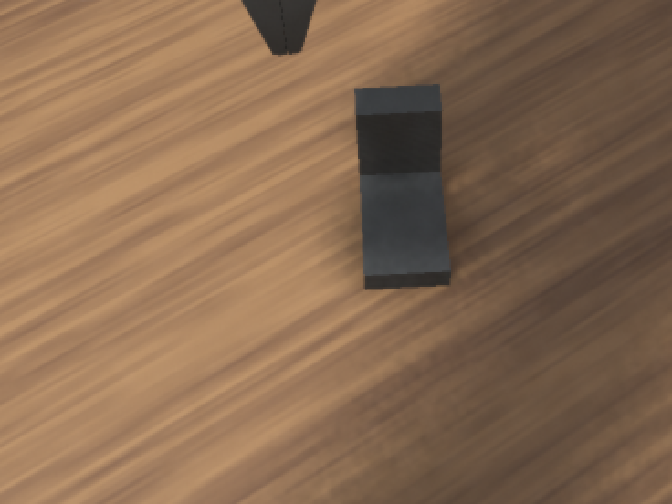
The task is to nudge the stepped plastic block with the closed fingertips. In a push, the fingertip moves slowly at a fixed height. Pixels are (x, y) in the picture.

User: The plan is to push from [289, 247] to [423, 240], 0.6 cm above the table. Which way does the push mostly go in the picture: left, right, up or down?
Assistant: right

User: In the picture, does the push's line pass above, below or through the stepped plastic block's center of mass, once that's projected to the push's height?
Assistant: Below it

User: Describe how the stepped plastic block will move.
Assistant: It slides, and turns counterclockwise by about 45° (seen from above).
